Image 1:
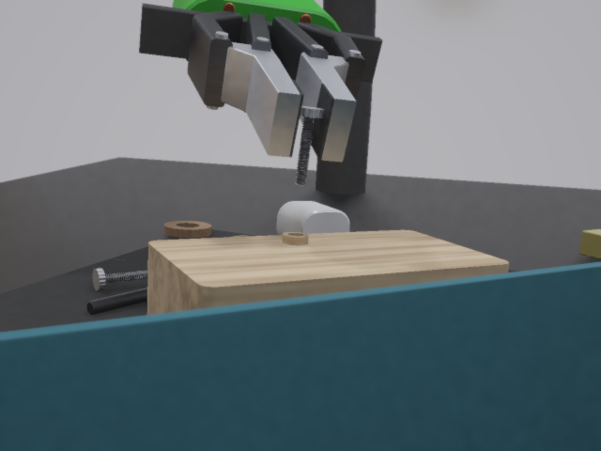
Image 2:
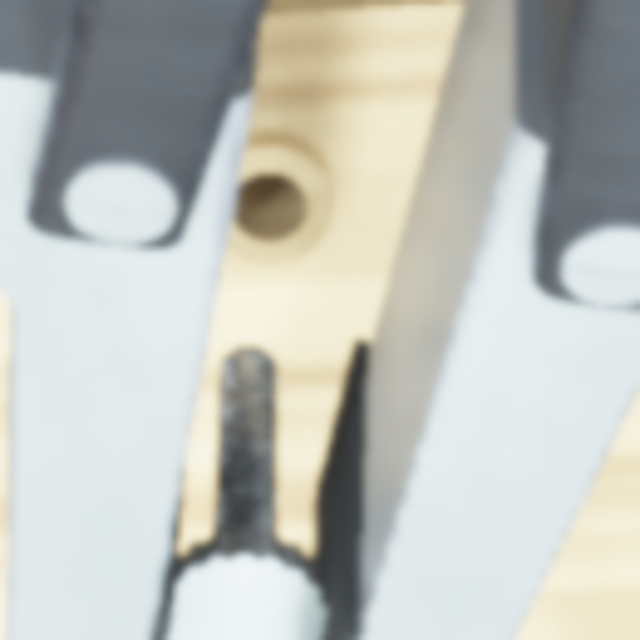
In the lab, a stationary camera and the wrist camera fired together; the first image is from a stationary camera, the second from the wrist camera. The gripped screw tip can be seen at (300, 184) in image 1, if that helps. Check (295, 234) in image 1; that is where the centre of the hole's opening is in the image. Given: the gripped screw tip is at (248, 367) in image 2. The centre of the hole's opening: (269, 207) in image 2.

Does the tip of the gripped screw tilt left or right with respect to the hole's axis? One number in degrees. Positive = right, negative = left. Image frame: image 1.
-3.8
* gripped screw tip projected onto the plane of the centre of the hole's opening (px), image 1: (297, 236)

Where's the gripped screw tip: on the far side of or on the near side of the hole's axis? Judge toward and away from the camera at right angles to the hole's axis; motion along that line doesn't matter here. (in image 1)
near side

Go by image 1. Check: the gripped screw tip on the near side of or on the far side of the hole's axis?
near side
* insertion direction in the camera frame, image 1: [-0.06, 0.98, 0.18]
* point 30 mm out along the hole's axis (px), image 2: (248, 432)

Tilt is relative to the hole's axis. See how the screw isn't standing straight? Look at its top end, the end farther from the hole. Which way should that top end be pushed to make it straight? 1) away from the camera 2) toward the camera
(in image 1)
1

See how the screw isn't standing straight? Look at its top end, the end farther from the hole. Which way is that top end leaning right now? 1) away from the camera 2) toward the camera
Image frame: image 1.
2
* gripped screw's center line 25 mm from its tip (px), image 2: (243, 617)
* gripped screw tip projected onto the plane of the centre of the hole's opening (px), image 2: (260, 243)
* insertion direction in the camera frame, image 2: [0.08, -0.60, 0.80]
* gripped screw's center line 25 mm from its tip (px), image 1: (309, 108)
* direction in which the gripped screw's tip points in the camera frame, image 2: [0.04, -0.67, 0.74]
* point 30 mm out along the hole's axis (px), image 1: (300, 146)
